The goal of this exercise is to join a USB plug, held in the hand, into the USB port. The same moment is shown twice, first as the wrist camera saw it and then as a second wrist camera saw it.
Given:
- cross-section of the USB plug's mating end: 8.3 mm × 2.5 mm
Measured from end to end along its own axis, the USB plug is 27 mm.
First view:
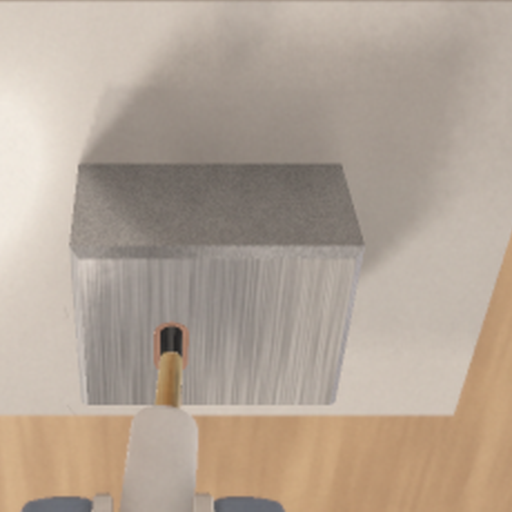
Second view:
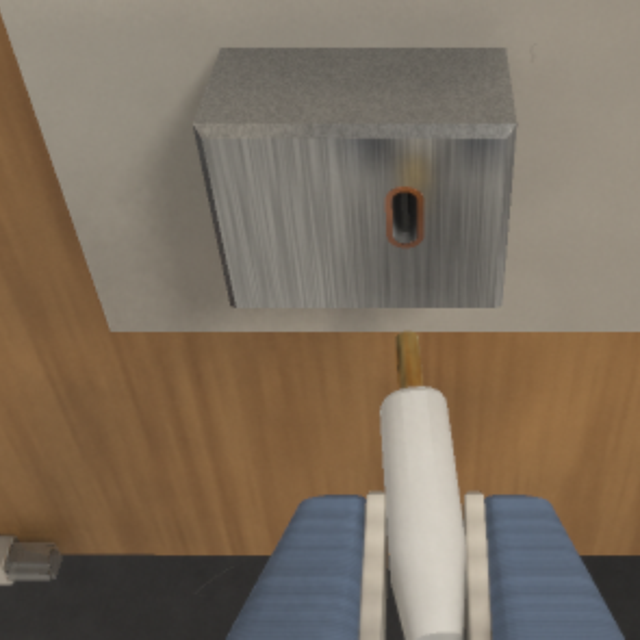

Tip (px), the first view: (171, 374)
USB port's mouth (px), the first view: (171, 347)
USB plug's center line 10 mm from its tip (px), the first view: (162, 465)
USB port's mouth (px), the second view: (405, 218)
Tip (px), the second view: (406, 351)
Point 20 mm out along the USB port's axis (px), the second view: (400, 383)
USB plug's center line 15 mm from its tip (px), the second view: (421, 497)
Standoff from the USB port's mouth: 10 mm
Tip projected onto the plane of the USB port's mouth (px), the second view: (408, 274)
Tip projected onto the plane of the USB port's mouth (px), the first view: (169, 296)

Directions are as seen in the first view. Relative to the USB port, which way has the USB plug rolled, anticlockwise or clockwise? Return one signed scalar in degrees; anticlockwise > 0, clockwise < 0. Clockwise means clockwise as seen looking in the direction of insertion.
0.0

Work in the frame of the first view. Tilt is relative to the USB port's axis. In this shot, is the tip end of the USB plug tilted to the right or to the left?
It's tilted to the right.

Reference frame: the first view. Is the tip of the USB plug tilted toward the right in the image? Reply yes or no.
yes

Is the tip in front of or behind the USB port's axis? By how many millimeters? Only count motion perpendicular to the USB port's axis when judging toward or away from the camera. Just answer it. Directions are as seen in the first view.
10 mm in front

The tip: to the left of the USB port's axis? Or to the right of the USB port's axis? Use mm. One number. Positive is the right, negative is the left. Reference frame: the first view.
0

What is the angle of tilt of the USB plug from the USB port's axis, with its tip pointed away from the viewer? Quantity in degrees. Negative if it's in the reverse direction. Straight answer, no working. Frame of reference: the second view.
-1.2

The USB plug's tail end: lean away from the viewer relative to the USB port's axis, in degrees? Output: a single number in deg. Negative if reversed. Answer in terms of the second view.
1.2
